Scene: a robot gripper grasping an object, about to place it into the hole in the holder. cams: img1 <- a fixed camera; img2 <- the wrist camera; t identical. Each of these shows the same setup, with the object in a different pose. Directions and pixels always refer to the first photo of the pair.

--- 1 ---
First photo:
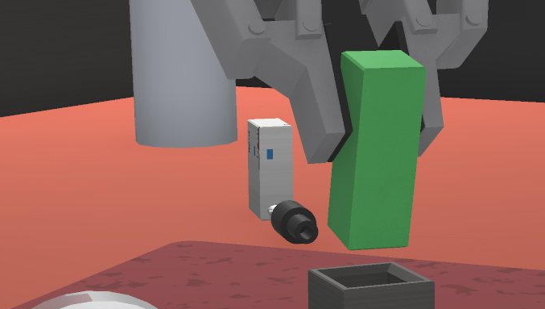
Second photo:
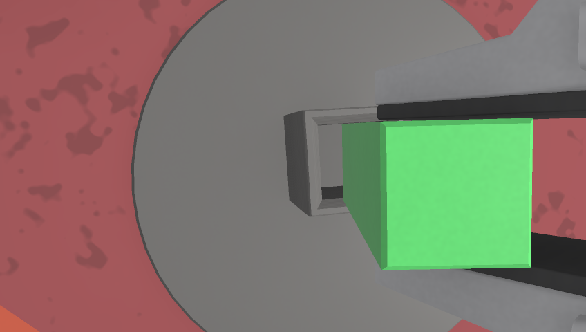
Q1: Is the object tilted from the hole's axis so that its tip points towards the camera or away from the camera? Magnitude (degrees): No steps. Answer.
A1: away, 11°

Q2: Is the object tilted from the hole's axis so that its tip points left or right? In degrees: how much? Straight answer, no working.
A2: left, 5°

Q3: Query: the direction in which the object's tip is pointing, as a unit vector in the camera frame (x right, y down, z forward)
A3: [-0.05, 0.93, 0.36]

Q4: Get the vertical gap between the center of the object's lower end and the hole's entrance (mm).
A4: 10.4 mm

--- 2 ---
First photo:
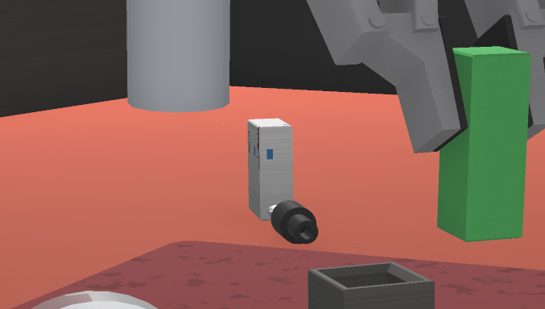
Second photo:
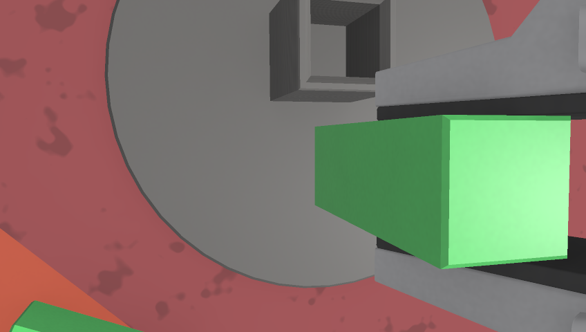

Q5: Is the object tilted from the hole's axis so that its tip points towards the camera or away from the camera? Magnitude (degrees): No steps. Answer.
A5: away, 2°

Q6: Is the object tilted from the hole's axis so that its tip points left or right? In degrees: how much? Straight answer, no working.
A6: left, 2°

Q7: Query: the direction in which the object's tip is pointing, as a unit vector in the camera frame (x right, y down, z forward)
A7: [0.00, 0.98, 0.21]

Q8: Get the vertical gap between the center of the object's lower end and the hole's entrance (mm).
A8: 10.1 mm

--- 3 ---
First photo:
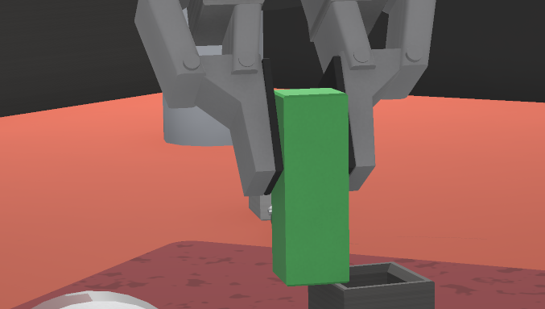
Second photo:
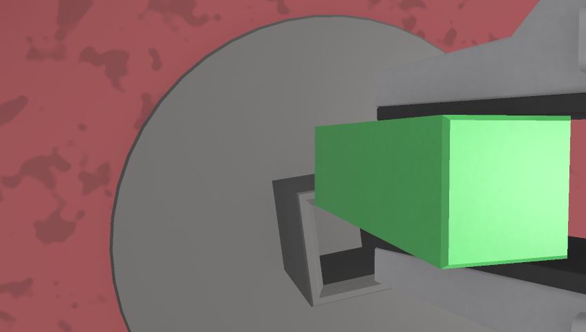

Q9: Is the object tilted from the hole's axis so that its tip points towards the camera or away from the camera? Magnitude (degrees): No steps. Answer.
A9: 0°

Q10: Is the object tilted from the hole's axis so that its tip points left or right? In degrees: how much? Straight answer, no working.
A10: 0°

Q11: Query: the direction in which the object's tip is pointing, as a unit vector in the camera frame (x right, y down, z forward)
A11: [0.02, 0.99, 0.17]

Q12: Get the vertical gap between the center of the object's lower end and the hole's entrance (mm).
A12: 0.7 mm

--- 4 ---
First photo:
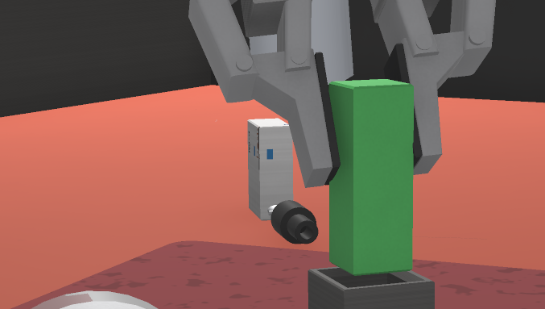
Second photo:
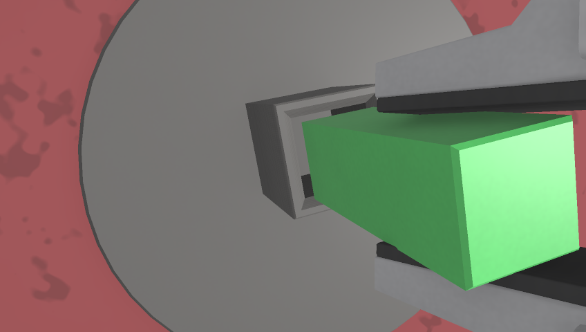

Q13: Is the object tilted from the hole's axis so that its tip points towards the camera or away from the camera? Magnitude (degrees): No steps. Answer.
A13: 0°

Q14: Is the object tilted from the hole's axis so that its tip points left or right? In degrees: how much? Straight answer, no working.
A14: 0°

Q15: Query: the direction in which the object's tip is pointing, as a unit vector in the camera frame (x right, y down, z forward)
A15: [0.02, 0.98, 0.17]

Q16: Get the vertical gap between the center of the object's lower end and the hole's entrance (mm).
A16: 2.2 mm

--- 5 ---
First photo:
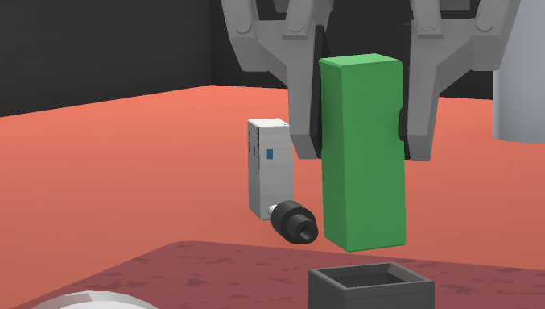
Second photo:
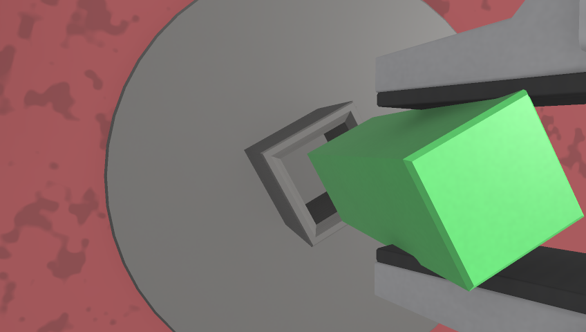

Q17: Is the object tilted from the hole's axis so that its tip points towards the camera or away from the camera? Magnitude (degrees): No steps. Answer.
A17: away, 3°

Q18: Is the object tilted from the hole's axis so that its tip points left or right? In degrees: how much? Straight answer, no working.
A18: right, 2°

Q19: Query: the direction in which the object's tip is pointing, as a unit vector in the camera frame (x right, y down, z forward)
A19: [0.05, 0.97, 0.22]

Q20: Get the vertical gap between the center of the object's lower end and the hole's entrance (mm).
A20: 8.7 mm
